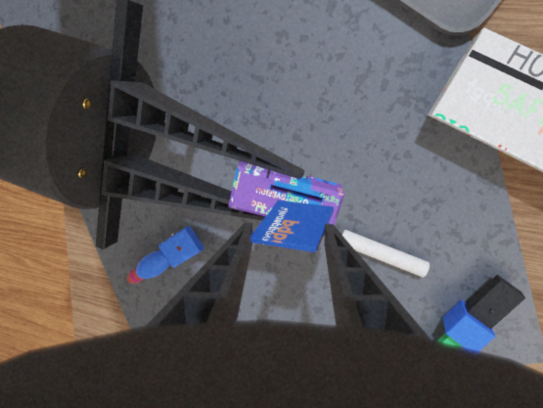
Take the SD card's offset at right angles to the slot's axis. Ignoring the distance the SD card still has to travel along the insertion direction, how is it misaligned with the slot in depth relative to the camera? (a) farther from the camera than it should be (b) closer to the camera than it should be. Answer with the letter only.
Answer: a
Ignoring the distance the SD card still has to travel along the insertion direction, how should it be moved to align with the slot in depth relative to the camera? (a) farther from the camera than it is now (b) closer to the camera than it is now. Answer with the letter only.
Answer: b
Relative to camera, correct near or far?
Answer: Near
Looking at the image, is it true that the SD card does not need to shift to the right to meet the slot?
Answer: Yes
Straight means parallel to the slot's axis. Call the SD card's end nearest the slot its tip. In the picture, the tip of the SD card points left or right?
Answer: right
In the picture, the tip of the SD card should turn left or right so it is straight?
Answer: left
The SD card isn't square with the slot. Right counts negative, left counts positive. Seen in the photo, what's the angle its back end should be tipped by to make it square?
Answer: -16°
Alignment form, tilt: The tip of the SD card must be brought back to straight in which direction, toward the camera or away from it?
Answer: The tip must be brought back 6° away from the camera.
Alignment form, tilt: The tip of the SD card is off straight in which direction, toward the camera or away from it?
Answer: The tip is off straight by 6° toward the camera.
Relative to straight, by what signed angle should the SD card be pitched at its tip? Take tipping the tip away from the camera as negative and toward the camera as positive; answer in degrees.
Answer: -6°
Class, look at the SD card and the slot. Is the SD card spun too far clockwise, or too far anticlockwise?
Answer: anticlockwise
